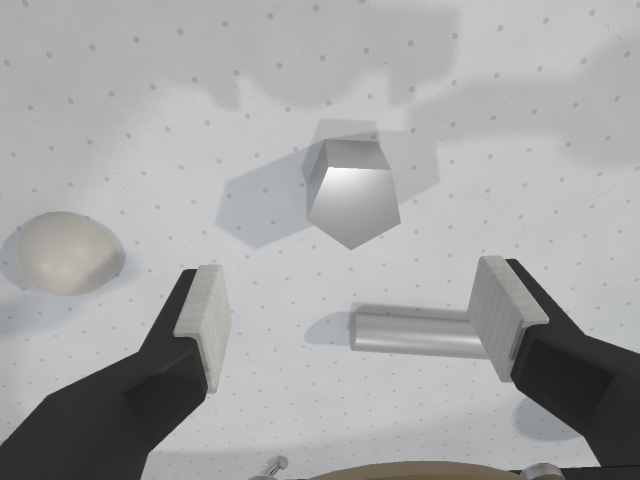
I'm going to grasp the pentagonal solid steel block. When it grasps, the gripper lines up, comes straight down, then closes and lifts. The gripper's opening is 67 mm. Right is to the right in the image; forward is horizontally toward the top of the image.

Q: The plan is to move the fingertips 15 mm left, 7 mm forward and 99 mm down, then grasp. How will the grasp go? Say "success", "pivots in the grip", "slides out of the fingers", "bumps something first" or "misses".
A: bumps something first

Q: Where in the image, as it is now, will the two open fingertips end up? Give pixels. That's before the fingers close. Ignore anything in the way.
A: (229, 150) and (370, 146)

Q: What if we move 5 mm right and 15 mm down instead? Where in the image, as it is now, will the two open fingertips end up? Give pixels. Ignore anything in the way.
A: (253, 263) and (472, 256)

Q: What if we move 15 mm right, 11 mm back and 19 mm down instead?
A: (287, 281) and (490, 274)

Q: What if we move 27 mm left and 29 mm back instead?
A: (151, 368) and (368, 360)

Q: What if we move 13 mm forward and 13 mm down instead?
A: (230, 229) and (464, 222)

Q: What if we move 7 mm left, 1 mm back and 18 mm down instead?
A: (216, 260) and (429, 253)

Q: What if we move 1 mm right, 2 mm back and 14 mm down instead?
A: (240, 269) and (457, 262)
